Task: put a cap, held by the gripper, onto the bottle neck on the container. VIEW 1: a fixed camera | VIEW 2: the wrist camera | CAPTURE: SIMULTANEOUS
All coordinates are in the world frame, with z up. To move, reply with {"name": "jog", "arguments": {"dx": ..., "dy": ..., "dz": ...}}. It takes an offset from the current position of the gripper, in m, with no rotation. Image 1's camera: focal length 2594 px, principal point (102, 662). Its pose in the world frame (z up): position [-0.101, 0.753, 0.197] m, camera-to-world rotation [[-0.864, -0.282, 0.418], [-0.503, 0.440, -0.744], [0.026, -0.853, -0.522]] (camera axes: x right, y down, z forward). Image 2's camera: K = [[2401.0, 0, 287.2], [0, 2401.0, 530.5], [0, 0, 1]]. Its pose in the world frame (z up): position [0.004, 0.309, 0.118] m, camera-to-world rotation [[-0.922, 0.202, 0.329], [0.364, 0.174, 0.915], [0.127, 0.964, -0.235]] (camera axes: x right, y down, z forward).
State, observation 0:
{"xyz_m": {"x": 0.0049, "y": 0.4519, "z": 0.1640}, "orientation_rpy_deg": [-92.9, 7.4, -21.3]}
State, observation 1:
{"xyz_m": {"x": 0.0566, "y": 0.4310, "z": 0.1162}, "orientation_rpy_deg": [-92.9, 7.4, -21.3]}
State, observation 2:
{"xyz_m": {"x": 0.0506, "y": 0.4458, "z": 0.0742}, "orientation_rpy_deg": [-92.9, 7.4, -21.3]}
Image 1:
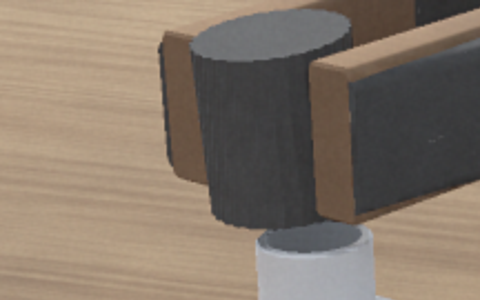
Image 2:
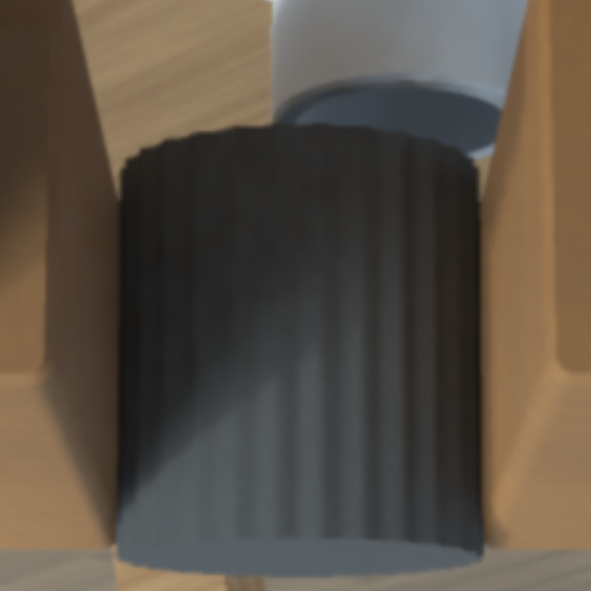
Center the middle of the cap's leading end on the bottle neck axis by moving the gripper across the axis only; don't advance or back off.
{"name": "jog", "arguments": {"dx": -0.0054, "dy": 0.0037, "dz": 0.0008}}

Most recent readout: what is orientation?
[-92.9, 7.4, -21.3]
